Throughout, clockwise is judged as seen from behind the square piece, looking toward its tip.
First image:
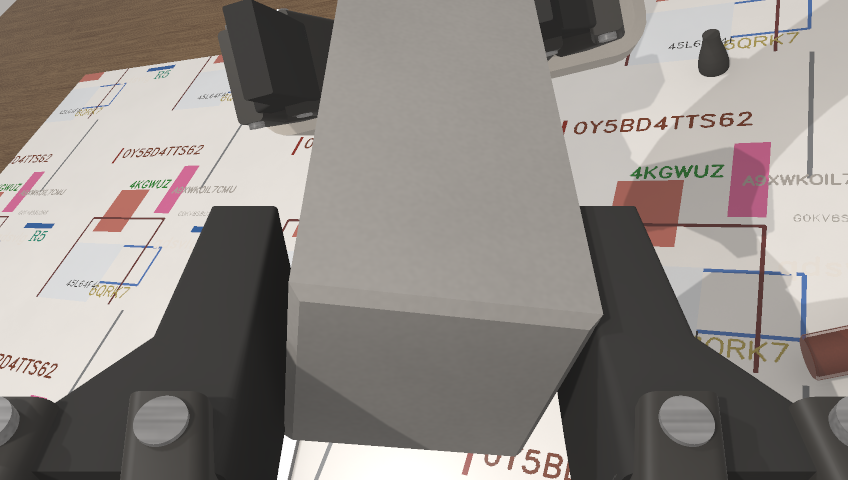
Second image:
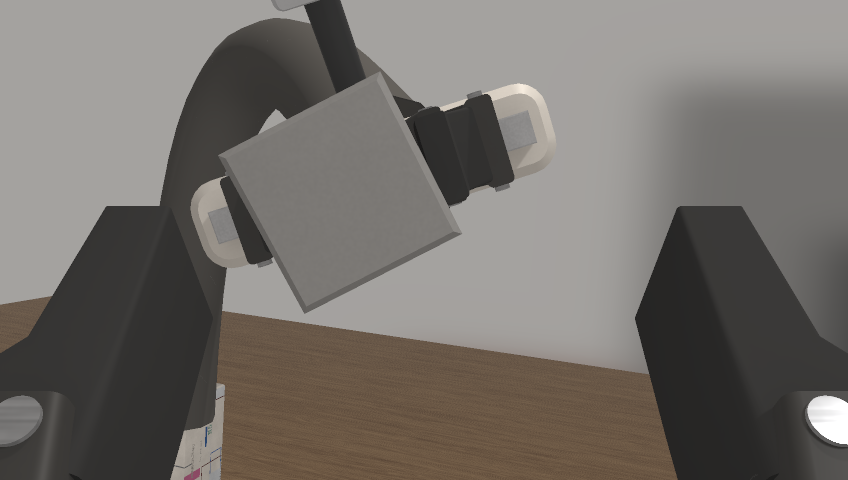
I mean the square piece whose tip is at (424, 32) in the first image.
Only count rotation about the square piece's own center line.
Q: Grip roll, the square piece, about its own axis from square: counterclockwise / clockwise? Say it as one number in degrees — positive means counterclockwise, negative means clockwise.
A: -9.4
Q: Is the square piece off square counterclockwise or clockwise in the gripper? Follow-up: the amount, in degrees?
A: clockwise, 9.4°
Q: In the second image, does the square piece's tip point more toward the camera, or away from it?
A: toward
